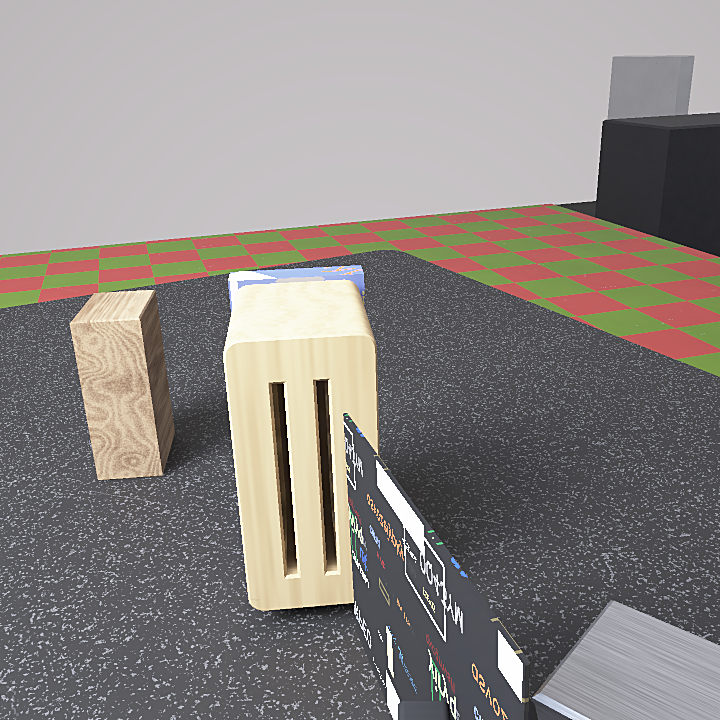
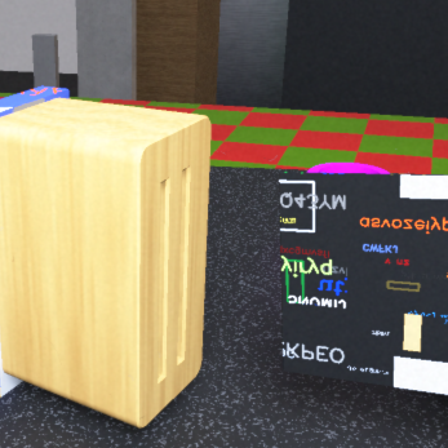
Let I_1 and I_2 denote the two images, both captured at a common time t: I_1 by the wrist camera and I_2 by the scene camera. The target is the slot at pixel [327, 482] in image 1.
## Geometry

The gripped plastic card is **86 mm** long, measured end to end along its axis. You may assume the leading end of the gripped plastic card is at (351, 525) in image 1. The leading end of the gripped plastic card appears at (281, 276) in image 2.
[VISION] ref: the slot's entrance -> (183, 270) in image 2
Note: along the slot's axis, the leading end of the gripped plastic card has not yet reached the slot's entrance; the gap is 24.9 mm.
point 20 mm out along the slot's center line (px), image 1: (332, 526)
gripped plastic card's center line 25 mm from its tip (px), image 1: (382, 584)
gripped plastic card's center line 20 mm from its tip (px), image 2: (367, 283)
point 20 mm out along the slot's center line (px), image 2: (254, 288)
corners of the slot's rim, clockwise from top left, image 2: (183, 172), (189, 168), (183, 358), (178, 362)
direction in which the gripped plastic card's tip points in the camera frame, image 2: [-0.87, -0.06, 0.49]
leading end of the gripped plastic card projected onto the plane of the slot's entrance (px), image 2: (191, 254)
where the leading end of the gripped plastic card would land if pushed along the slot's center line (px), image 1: (343, 470)

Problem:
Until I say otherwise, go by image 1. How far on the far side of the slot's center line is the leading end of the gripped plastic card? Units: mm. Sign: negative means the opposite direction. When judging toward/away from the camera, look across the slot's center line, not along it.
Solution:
-3

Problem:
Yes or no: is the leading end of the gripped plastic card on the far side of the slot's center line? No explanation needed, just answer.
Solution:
no

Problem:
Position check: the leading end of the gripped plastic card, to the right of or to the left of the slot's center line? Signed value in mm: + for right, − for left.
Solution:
+4

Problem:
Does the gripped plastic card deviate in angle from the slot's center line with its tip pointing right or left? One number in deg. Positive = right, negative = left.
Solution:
-10

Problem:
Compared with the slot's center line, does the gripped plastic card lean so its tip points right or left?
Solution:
left

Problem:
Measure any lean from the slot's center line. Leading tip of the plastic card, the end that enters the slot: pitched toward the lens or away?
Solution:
Away

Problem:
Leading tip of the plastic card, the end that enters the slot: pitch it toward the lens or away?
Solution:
Toward the lens

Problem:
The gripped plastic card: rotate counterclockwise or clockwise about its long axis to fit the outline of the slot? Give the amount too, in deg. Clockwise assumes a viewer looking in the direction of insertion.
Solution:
0 degrees

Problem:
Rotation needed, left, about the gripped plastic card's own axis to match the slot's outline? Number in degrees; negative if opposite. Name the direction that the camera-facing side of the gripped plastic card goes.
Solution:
0

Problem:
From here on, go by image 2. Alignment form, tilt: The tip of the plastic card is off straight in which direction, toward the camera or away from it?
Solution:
The tip is off straight by 6° toward the camera.

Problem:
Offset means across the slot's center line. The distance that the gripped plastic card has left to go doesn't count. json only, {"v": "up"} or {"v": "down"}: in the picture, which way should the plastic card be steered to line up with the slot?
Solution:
{"v": "down"}

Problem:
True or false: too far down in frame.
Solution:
False
